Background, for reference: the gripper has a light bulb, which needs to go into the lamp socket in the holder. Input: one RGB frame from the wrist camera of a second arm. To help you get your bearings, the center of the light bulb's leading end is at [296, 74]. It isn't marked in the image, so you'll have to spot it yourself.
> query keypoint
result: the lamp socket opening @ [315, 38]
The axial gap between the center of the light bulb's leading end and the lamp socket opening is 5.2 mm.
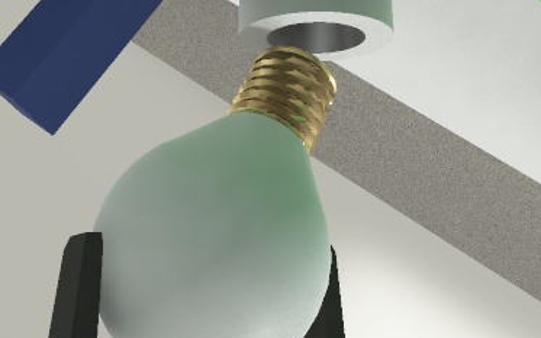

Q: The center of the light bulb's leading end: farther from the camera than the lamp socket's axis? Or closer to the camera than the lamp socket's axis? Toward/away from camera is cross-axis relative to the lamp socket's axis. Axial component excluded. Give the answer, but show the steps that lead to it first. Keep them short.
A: Leading end at [296, 74], lamp socket at [315, 38]
Gap along the axis ≈ 5.2 mm
Pushed straight in, it lands at [296, 48]
Its miss has a component of 9.6 px farther from the camera
Scale that way ≈ 1.63 px/mm
Offset = 9.6 / 1.63 = 5.9 mm
Final answer: farther
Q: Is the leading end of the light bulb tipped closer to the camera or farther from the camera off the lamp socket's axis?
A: farther
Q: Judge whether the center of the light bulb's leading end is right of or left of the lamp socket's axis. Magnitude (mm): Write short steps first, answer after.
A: Leading end at [296, 74], lamp socket at [315, 38]
Gap along the axis ≈ 5.2 mm
Pushed straight in, it lands at [296, 48]
Its miss has a component of 19.5 px left
Scale that way ≈ 5.25 px/mm
Offset = 19.5 / 5.25 = 3.7 mm
Final answer: left, 3.7 mm
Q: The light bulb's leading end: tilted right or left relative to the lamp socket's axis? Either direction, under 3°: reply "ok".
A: right
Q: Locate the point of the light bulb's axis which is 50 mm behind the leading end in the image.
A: [180, 317]
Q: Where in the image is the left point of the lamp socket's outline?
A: [266, 39]
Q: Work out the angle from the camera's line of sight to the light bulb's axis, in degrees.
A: 53°
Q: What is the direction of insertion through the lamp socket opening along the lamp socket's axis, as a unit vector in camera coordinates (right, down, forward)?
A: [-0.01, -0.93, 0.37]
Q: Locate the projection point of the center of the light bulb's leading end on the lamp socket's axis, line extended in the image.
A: [316, 65]
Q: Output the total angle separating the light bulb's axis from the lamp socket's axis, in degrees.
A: 31°
